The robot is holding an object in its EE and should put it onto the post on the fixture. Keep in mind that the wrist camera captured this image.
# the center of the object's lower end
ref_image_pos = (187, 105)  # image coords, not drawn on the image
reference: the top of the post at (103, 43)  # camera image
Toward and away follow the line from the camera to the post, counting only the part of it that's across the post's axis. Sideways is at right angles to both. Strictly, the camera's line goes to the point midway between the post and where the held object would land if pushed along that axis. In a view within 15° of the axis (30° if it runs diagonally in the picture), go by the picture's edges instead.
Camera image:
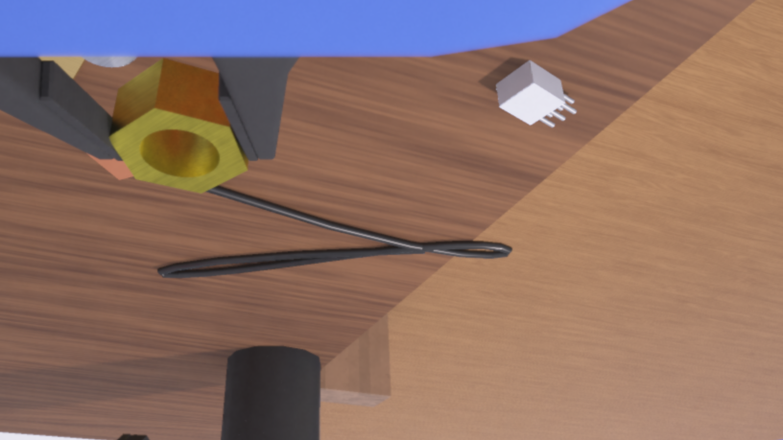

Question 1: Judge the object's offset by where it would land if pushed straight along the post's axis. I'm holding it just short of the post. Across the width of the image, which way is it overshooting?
To the right.
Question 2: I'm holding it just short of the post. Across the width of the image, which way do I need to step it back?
To the left.
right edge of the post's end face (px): (136, 52)
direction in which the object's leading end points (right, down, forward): [0.00, -0.87, 0.50]
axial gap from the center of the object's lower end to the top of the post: 10.8 mm
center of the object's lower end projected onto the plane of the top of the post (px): (192, 68)
